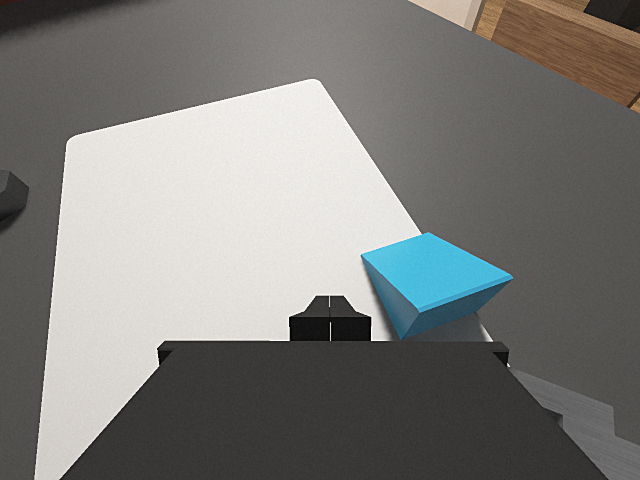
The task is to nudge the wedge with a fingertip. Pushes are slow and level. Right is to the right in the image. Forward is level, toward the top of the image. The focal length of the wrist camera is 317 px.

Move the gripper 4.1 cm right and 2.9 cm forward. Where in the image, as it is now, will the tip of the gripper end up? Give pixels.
(405, 260)

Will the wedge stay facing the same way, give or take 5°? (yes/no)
no

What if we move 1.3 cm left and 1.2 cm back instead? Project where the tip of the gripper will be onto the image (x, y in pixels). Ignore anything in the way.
(302, 337)

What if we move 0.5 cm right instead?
(339, 311)

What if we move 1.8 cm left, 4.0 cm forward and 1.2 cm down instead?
(299, 254)

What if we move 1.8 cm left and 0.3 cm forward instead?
(293, 307)

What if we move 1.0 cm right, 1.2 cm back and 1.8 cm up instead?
(352, 323)
